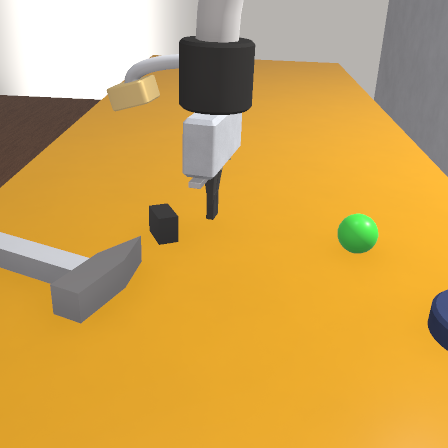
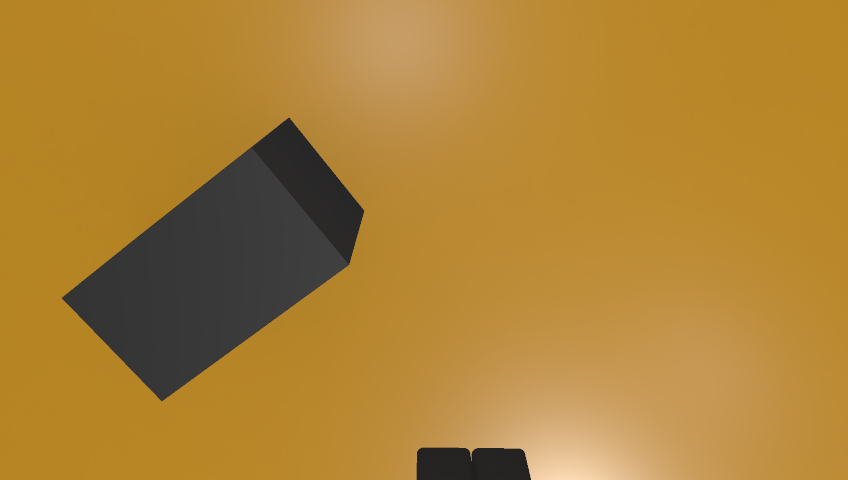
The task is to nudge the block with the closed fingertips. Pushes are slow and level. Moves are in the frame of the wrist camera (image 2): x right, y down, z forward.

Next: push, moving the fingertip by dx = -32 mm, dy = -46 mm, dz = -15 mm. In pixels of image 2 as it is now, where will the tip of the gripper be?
(275, 208)

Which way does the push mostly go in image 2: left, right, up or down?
up

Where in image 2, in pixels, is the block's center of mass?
(229, 249)

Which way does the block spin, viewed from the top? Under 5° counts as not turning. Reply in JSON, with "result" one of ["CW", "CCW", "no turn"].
{"result": "CCW"}
